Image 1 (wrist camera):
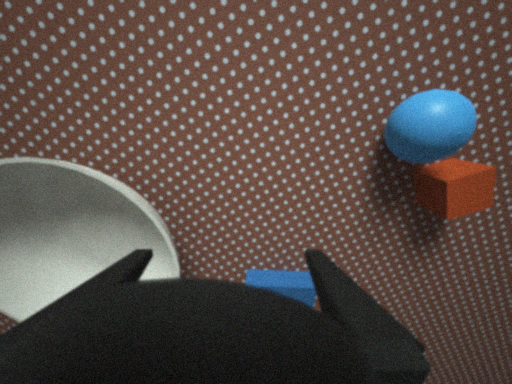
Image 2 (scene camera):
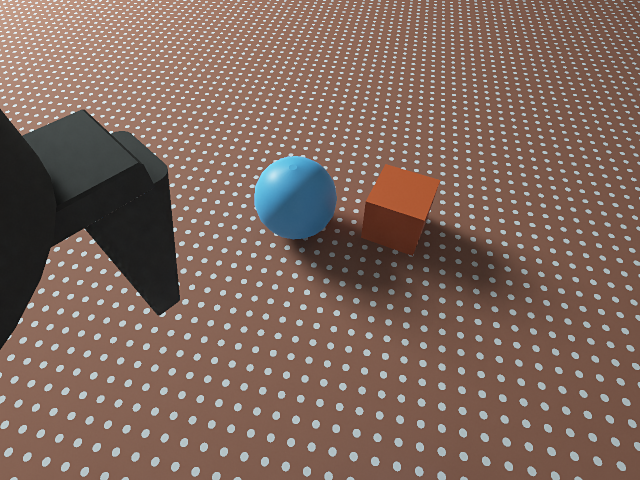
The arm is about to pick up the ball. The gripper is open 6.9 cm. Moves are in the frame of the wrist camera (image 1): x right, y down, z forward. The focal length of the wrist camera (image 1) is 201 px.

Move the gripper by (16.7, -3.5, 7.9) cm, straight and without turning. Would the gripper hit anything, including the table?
Yes

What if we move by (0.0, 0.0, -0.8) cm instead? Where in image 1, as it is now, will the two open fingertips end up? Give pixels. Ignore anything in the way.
(142, 258) and (309, 259)

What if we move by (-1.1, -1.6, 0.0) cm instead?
(127, 218) and (279, 219)
